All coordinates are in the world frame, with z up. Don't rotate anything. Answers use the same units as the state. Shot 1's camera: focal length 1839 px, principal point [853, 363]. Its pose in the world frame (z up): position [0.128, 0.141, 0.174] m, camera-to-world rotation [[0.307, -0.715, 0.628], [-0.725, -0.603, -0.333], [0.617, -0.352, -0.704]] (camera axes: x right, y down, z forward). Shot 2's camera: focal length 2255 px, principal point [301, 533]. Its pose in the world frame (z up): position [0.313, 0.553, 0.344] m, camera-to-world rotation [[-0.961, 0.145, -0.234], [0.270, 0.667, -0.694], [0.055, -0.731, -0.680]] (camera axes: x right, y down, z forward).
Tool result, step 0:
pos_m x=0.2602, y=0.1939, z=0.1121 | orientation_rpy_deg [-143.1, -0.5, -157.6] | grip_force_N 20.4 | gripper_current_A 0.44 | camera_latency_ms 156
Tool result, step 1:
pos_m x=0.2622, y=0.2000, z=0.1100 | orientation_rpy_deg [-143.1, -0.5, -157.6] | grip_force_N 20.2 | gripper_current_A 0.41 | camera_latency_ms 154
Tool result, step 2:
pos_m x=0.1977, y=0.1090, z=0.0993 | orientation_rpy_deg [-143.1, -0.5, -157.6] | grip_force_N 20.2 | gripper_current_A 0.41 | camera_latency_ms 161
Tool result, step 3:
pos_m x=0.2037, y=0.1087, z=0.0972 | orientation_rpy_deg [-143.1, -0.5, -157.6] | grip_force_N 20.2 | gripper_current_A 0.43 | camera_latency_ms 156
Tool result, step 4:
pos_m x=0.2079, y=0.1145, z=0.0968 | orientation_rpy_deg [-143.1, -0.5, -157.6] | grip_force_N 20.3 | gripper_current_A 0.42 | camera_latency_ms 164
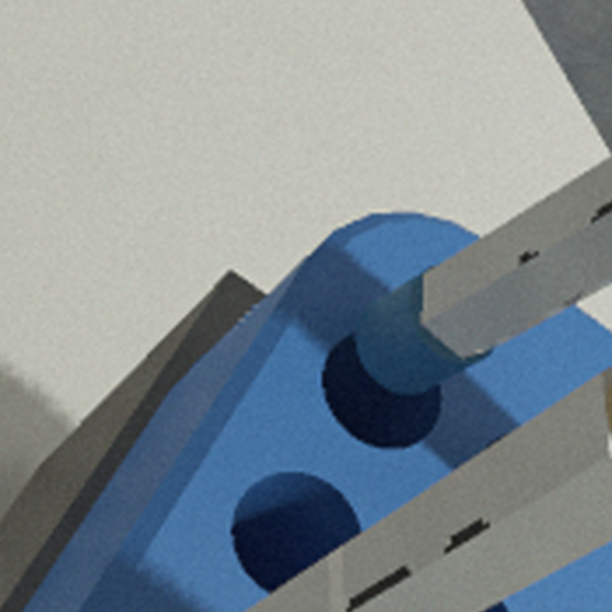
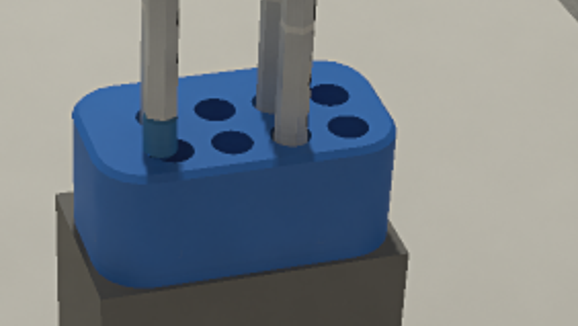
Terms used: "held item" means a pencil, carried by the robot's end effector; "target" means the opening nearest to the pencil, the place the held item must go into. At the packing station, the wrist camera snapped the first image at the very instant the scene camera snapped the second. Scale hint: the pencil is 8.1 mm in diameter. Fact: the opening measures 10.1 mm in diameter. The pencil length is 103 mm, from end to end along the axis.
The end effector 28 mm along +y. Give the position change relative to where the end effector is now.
x=0.0000, y=0.0280, z=0.0000
